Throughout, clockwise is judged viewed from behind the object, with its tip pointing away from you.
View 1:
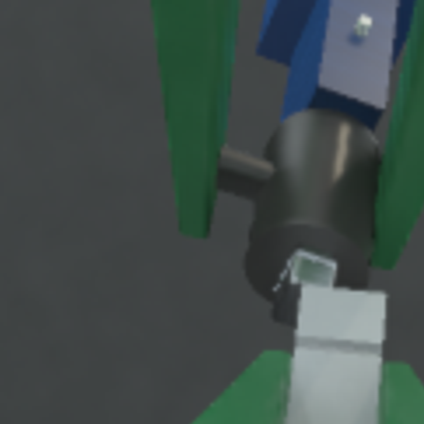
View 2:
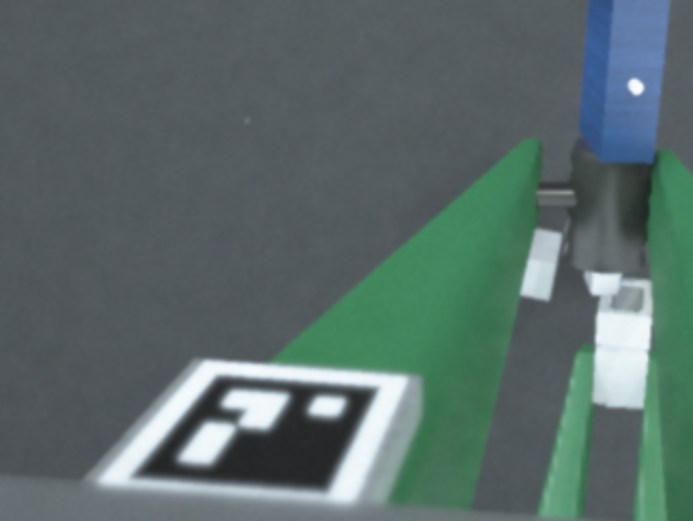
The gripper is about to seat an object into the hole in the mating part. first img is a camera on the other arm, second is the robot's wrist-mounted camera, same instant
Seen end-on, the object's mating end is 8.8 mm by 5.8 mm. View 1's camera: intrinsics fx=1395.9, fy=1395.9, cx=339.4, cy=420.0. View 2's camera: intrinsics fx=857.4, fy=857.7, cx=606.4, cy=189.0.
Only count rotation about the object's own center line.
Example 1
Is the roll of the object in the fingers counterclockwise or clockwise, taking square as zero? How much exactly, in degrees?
counterclockwise, 13°
